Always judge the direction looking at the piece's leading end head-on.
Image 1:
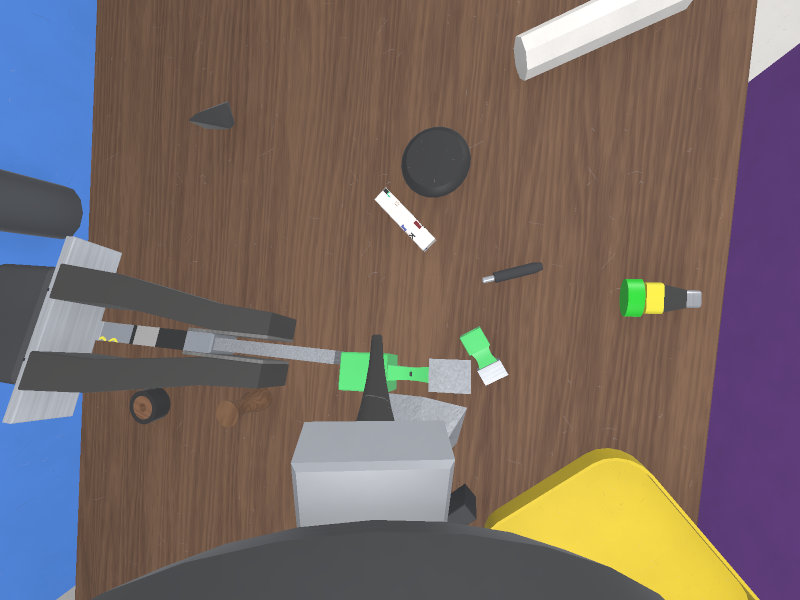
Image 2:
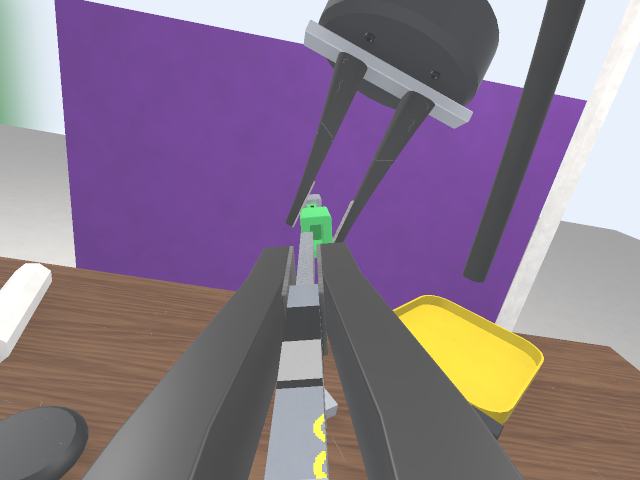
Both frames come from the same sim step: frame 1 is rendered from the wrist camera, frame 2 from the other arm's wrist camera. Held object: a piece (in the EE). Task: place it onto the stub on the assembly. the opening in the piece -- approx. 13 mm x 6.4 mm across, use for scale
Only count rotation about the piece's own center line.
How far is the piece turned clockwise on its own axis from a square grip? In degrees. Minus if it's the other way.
-30
